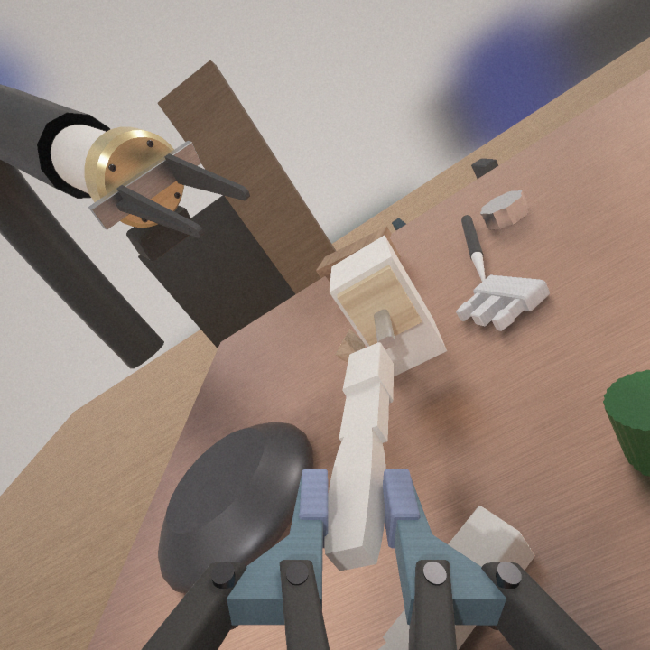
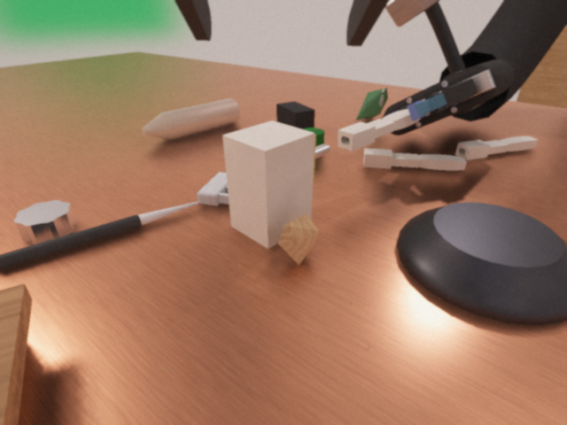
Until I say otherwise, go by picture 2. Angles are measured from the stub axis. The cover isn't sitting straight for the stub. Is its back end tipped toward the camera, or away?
Toward

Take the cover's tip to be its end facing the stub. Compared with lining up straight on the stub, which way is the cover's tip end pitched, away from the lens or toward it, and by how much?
Away from the lens, 6°

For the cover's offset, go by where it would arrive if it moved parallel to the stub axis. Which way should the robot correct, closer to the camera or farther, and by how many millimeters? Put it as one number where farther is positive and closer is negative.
+7.5 mm

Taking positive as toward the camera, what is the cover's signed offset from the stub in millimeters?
+7.5 mm
